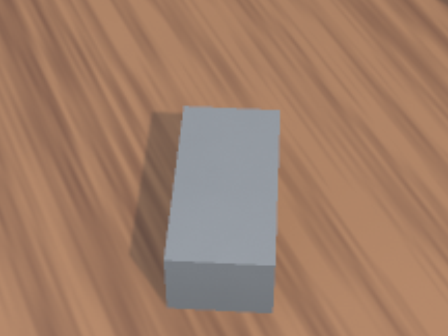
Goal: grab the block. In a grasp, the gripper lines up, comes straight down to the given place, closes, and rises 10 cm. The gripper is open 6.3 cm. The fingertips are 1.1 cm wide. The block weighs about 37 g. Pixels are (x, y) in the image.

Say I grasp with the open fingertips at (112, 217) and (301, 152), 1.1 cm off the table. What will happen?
It's held firmly, and lifts cleanly.
